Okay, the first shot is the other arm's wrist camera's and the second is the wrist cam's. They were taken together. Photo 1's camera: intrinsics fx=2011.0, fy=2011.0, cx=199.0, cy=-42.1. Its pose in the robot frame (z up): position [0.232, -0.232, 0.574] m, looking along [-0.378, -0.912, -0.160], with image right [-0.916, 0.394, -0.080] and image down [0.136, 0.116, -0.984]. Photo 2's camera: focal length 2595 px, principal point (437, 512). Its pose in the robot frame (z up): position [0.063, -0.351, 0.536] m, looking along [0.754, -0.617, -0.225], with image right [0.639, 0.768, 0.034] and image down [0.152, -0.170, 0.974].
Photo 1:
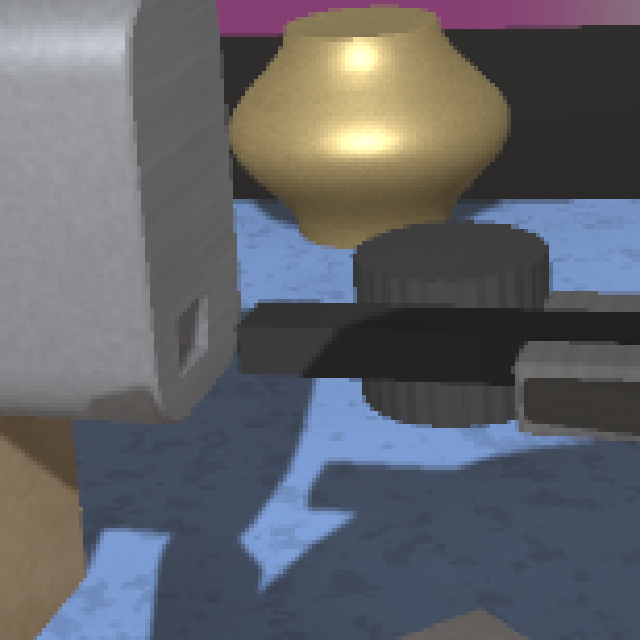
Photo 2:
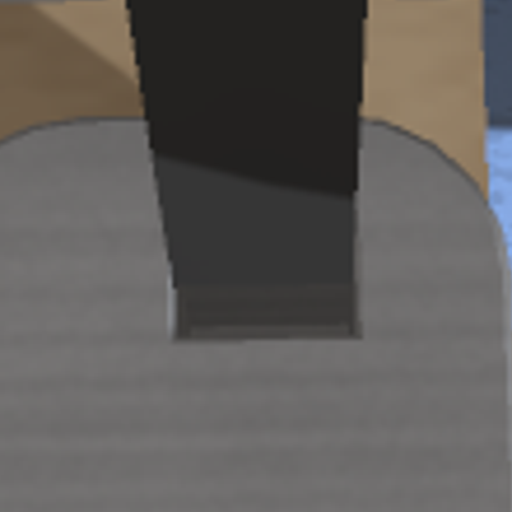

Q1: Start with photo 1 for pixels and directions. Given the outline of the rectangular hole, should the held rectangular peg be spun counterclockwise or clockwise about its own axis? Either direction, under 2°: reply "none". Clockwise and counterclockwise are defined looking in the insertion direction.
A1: none

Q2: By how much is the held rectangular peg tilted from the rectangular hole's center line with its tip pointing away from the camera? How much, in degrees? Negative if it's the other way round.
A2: 0

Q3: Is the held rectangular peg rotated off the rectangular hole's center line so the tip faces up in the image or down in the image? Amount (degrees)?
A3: 0°

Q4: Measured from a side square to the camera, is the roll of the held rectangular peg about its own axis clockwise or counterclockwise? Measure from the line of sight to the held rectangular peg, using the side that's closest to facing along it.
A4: Counterclockwise
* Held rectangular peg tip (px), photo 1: (248, 336)
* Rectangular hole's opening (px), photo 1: (192, 334)
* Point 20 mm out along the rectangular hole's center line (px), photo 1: (364, 341)
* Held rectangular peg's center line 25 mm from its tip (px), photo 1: (468, 345)
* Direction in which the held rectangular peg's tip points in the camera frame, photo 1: [-0.94, 0.03, 0.34]
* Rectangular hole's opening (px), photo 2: (264, 274)
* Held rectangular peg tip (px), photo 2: (261, 230)
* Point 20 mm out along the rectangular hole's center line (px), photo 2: (256, 124)
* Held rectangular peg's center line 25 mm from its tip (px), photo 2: (250, 13)
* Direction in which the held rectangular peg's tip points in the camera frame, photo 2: [-0.05, 0.22, 0.97]
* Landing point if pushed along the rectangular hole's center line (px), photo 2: (264, 274)
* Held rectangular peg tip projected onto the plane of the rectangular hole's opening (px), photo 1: (192, 334)
